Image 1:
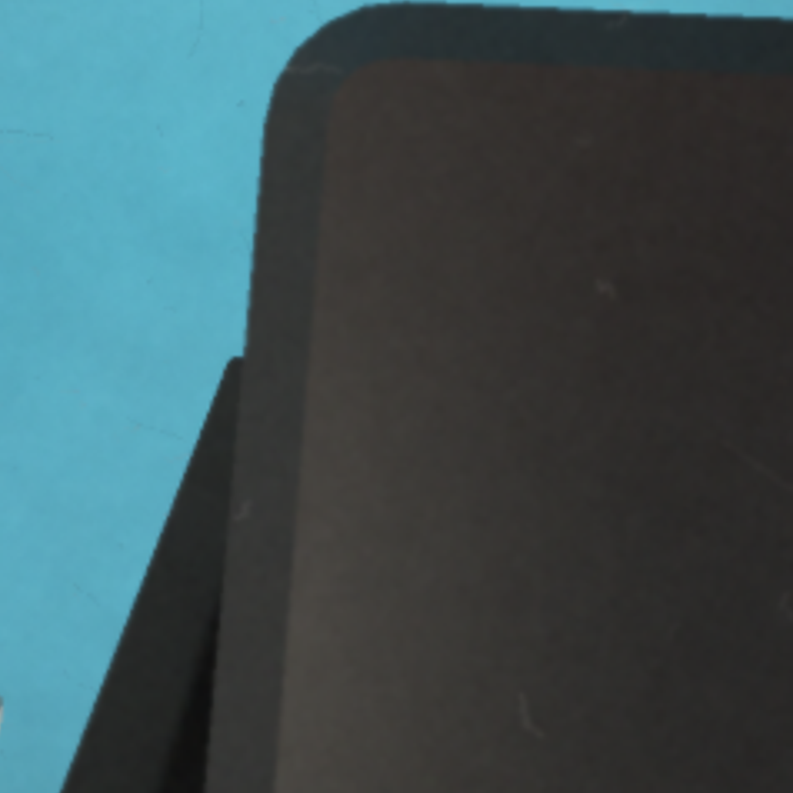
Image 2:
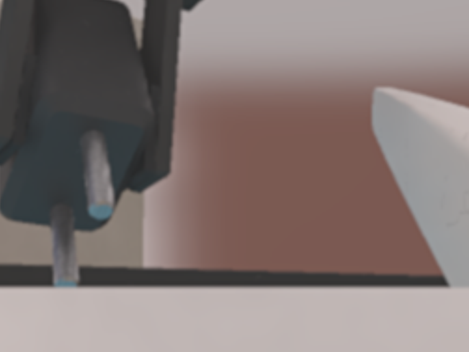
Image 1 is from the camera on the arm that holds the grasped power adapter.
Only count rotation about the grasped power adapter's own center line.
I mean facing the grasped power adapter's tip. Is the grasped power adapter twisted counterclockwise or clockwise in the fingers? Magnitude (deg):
counterclockwise, 3°
